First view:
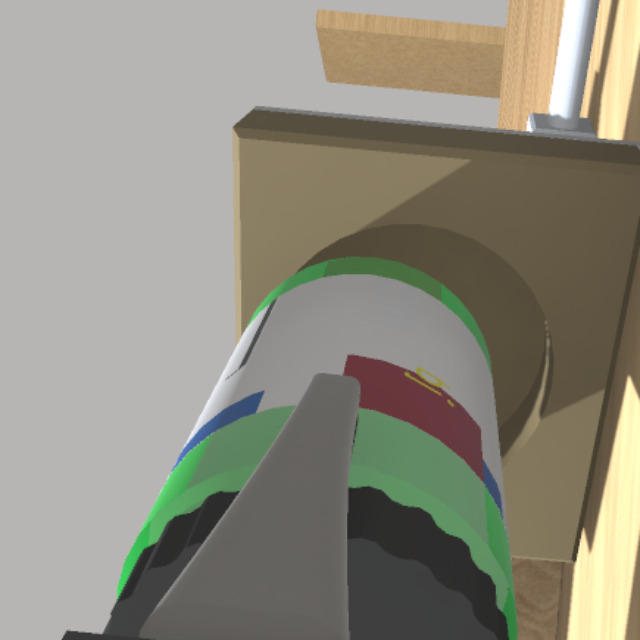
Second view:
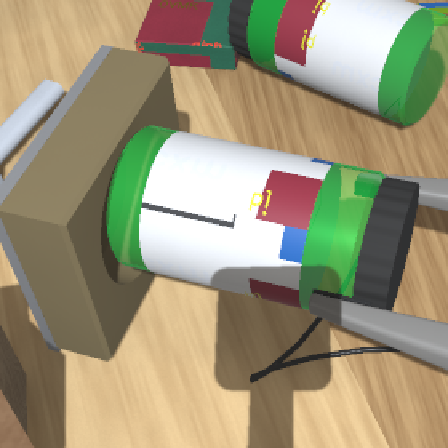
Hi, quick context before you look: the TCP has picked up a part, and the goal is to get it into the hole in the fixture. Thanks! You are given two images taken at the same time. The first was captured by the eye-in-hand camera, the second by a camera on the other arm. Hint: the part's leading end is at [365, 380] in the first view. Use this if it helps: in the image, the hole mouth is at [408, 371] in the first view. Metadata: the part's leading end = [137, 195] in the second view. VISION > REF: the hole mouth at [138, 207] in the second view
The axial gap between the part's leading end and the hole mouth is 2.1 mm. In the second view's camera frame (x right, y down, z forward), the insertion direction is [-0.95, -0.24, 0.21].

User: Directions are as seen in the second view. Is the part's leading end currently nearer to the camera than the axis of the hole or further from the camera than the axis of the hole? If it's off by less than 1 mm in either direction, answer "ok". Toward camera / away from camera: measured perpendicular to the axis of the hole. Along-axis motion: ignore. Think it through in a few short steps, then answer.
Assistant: The second view: leading end at [137, 195], hole at [138, 207]
The first view: leading end at [365, 380], hole at [408, 371]
Let g be the gap along the axis, d the offset away from the second view's camera, and s the offset downward in the second view
s ≈ -4.3 mm
In the second view it looks -1.3 mm out along the axis: 0.92 g + 0.39 d = -1.3
In the first view it looks 2.8 mm out along the axis: 0.38 g - 0.61 d + 0.7 s = 2.8
Solving: g = 2.1 mm, d = -8.2 mm
So: nearer
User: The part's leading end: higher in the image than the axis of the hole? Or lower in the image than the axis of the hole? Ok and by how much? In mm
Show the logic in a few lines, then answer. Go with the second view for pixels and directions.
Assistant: Leading end at [137, 195], hole at [138, 207]
Gap along the axis ≈ 2.1 mm
Pushed straight in, it lands at [132, 194]
Its miss has a component of 10.9 px toward the top of the picture
Scale that way ≈ 2.54 px/mm
Offset = 10.9 / 2.54 = 4.3 mm
So: 4.3 mm higher
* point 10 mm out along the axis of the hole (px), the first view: [406, 389]
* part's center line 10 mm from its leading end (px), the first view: [362, 399]
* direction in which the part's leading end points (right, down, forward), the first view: [0.03, -0.52, 0.85]
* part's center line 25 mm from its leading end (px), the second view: [196, 209]
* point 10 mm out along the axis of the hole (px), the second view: [161, 212]
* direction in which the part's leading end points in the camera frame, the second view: [-0.95, -0.24, 0.21]
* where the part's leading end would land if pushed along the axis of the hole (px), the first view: [366, 377]
